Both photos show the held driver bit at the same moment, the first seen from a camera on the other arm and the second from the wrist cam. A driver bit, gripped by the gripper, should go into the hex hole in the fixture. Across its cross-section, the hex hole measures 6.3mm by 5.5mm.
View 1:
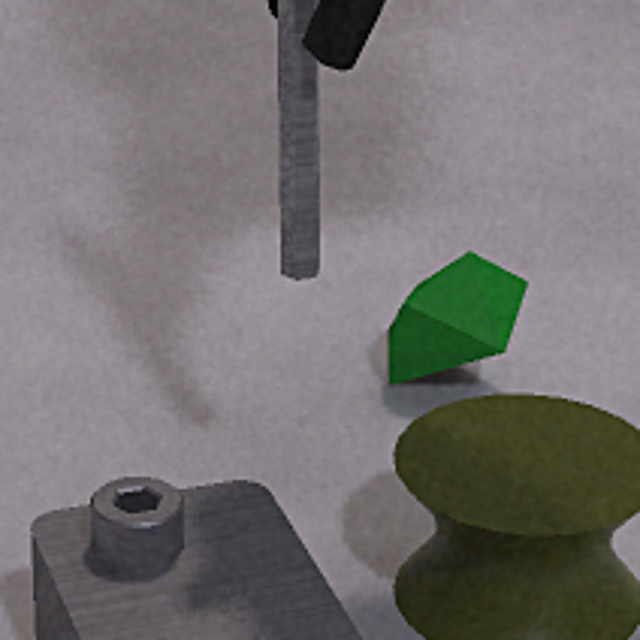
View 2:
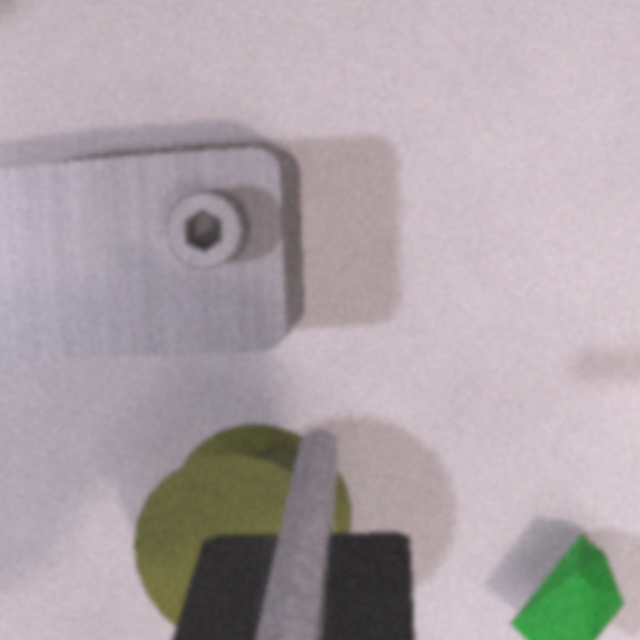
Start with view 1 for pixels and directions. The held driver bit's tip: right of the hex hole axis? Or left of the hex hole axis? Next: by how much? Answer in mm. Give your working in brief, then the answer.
Tip at [300, 273], hex hole at [136, 499]
Gap along the axis ≈ 19.2 mm
Pushed straight in, it lands at [298, 394]
Its miss has a component of 160.8 px right
Scale that way ≈ 7.32 px/mm
Offset = 160.8 / 7.32 = 22.0 mm
=> Right, 22.0 mm
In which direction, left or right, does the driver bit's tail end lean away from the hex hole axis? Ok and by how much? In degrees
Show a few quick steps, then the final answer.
Tip at [300, 273]
30 mm back along its center line: [298, 64]
If it were straight, that would be at [304, 70]
The difference has a component of 5.9 px left
At about 7.55 px/mm, that's 5.9 / 7.55 = 0.8 mm
Its tail end leans asin(0.8 / 30) = 2° that way, so its tip points right
=> Left, 2°
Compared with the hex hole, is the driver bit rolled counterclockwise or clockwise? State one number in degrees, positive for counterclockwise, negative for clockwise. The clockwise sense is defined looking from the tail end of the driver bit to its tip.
1
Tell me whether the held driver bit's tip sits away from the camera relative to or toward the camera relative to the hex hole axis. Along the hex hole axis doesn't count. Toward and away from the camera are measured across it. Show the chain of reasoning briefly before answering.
View 1: tip at [300, 273], hex hole at [136, 499]
View 2: tip at [320, 446], hex hole at [202, 230]
Let g be the gap along the axis, d the offset away from view 1's camera, and s the offset to the right in view 1
s ≈ 22.0 mm
In view 1 it looks 30.7 mm out along the axis: 0.85 g + 0.53 d - 0.02 s = 30.7
In view 2 it looks -6.7 mm out along the axis: 0.26 g - 0.82 d + 0.51 s = -6.7
Solving: g = 19.2 mm, d = 27.9 mm
=> Away
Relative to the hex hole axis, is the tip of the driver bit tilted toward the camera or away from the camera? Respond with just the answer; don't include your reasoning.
Toward
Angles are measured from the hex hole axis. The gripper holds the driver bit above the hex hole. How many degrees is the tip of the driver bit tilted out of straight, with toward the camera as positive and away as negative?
+5°
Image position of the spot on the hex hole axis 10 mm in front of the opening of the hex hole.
[135, 434]
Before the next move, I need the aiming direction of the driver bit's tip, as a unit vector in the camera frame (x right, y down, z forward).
[0.00, 0.90, 0.43]
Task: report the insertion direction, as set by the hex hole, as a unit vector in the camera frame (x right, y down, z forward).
[-0.03, 0.87, 0.50]
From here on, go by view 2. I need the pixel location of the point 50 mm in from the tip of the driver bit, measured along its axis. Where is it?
[295, 601]
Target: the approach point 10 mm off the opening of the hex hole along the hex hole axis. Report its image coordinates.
[185, 236]
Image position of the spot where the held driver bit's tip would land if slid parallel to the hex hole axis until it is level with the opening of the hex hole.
[336, 411]
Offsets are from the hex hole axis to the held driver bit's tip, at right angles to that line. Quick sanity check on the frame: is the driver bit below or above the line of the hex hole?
Below
